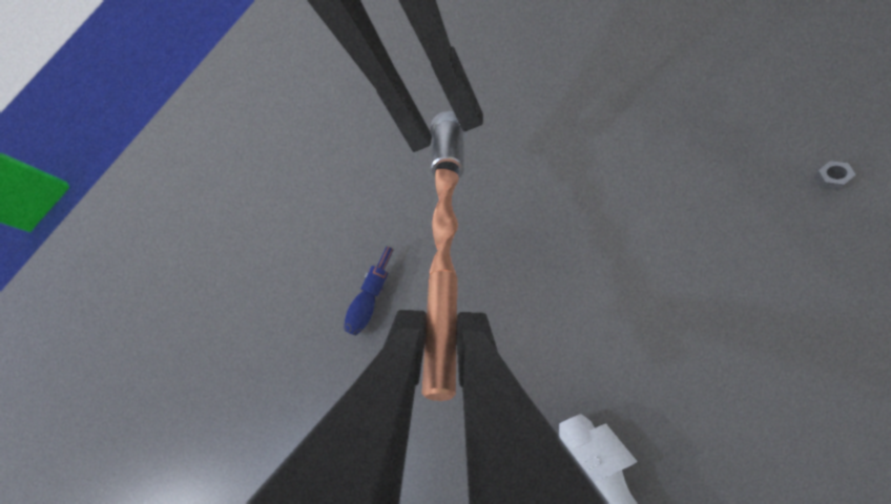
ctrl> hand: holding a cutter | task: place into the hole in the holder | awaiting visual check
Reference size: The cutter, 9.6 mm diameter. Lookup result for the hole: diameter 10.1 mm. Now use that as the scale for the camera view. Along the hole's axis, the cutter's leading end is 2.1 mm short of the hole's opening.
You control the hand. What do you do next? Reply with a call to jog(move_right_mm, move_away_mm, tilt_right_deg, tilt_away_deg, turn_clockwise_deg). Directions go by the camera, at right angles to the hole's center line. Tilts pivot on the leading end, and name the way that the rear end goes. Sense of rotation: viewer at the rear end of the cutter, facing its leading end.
jog(0.0, 0.0, 0, 0, 0)
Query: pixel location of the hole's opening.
(447, 170)
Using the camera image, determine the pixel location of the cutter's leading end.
(447, 173)
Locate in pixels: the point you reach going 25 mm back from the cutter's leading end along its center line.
(445, 221)
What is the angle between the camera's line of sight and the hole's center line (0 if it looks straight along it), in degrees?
43
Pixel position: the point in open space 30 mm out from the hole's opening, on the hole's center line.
(445, 227)
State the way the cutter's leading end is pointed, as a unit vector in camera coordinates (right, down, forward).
[0.03, -0.82, 0.57]
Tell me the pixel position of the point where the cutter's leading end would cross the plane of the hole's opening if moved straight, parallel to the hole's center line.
(447, 170)
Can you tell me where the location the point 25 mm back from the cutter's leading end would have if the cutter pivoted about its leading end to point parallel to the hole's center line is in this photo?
(445, 221)
